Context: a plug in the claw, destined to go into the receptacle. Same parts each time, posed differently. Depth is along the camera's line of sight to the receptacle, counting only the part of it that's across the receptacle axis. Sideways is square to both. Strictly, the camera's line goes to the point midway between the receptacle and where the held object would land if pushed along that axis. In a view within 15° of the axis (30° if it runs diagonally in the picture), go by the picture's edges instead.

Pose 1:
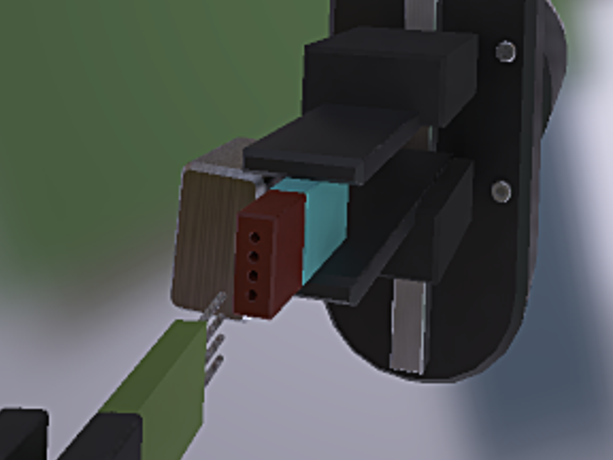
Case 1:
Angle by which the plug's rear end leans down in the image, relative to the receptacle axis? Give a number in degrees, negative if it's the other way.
7
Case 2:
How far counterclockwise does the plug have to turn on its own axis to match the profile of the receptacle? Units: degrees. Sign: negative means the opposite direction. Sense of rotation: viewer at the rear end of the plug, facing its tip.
0
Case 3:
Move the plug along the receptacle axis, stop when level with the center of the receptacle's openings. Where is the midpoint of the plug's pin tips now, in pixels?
(255, 293)

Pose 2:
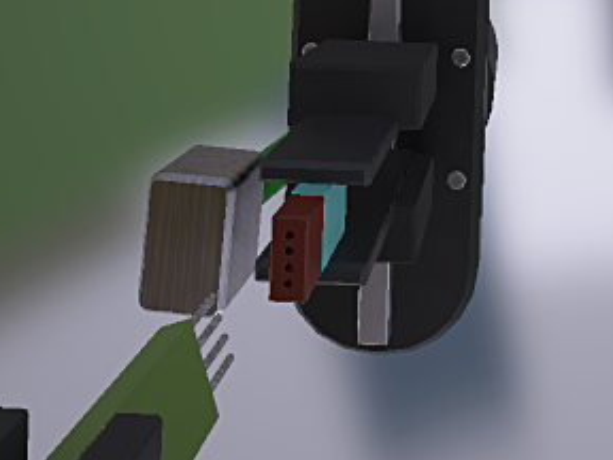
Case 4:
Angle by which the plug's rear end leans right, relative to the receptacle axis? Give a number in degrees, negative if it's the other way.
0
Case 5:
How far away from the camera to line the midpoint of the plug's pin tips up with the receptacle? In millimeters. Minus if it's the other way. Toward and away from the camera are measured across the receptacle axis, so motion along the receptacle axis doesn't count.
4
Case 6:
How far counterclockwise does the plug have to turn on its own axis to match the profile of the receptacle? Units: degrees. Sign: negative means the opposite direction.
-19
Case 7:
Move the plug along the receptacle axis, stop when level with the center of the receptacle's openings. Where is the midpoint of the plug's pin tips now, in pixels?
(289, 232)

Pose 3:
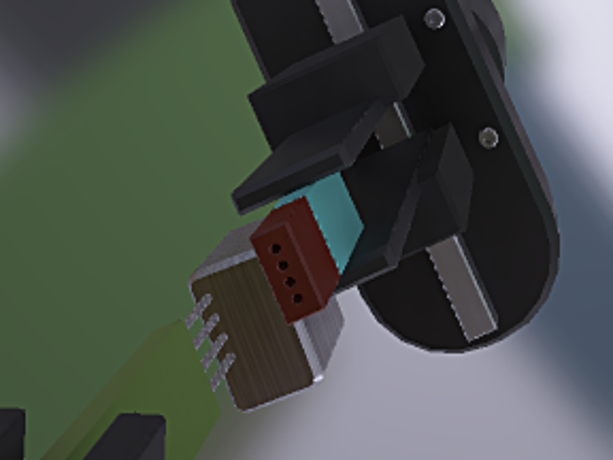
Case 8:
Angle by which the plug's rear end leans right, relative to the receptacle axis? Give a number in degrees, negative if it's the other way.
0
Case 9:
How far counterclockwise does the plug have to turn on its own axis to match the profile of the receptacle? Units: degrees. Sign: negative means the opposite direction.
2
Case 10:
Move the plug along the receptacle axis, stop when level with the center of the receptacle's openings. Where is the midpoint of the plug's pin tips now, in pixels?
(258, 272)

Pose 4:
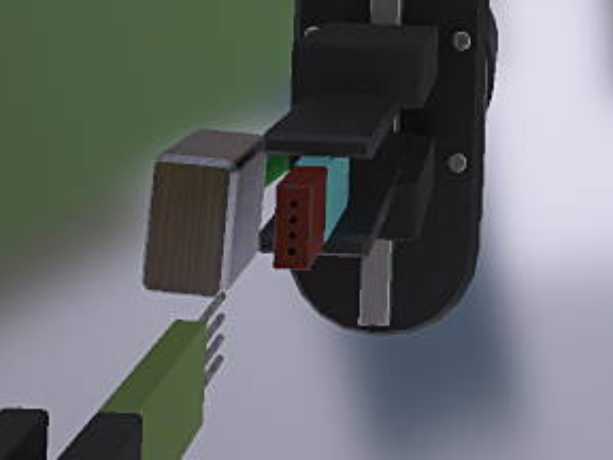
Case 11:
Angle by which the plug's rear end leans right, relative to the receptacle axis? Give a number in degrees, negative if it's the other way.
0
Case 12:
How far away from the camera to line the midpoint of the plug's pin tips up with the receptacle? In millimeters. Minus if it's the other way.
0
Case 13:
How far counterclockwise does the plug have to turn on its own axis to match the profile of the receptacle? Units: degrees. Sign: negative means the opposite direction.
0
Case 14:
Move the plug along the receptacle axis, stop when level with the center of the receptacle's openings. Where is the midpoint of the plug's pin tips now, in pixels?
(292, 228)

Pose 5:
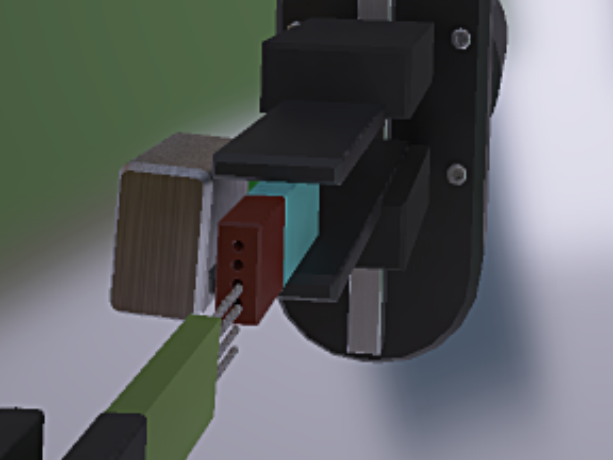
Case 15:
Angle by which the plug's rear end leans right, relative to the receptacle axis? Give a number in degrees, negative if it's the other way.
-1
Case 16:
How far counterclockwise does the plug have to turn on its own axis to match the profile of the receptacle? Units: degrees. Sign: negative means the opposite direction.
3
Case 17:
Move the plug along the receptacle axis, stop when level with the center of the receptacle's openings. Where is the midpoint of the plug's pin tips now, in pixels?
(259, 287)

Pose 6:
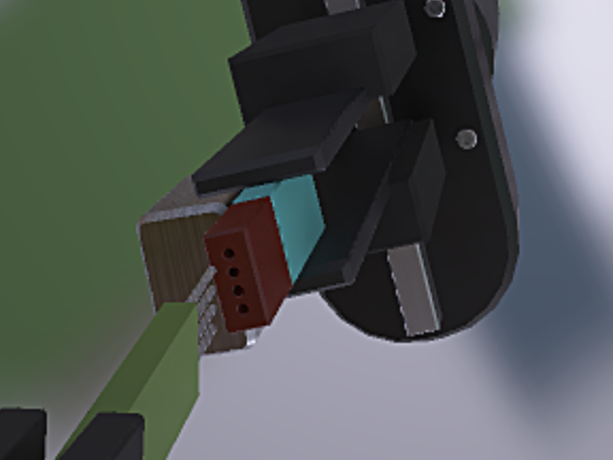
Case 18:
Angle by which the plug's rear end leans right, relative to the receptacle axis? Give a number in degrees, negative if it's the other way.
4
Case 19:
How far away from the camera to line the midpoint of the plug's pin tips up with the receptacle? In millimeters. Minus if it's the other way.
1
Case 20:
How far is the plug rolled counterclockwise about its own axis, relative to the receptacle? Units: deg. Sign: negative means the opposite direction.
-15
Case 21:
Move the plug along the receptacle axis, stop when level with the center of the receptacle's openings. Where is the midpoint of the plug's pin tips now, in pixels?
(232, 272)

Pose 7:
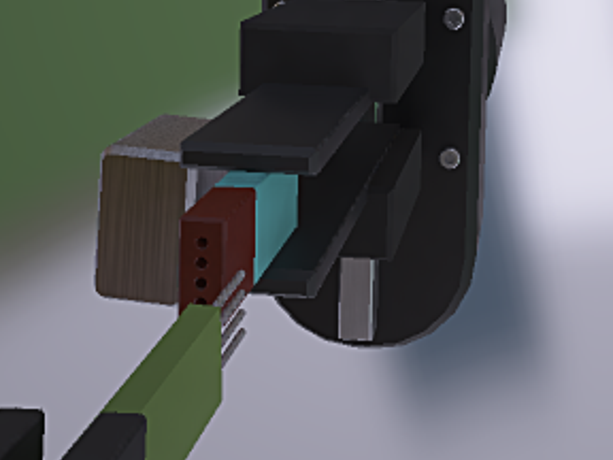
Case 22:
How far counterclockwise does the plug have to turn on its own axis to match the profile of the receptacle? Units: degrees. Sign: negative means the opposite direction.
0
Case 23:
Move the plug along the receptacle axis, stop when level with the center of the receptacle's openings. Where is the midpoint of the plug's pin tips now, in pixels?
(243, 300)

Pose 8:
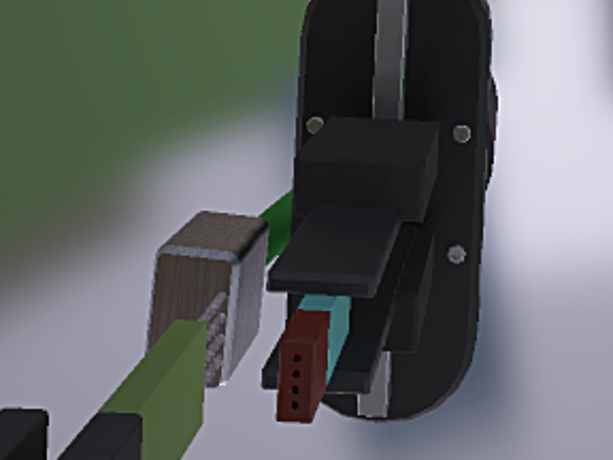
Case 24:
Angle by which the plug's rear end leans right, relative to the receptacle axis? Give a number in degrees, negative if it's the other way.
0
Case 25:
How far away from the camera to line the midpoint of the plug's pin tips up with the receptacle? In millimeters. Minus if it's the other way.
23
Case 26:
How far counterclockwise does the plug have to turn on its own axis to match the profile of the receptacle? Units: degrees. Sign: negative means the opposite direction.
-1
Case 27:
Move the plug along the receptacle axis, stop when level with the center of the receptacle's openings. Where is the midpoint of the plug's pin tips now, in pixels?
(298, 220)
